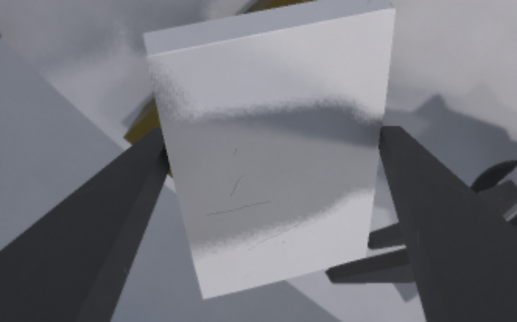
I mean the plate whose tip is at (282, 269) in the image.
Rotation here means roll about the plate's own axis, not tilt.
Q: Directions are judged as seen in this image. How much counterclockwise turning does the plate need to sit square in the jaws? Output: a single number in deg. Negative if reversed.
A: -16.7
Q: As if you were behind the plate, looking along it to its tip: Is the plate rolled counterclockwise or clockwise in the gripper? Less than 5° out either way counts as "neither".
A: Counterclockwise
